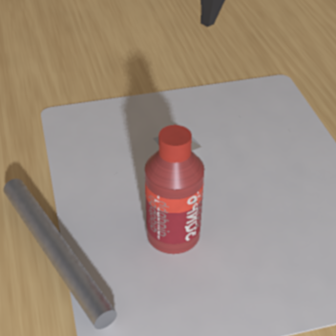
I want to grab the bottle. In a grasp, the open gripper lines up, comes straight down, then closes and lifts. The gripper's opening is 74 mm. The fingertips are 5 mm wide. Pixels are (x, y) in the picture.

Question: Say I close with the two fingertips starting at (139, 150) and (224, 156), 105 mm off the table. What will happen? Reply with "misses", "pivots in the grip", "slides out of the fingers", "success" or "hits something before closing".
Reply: success
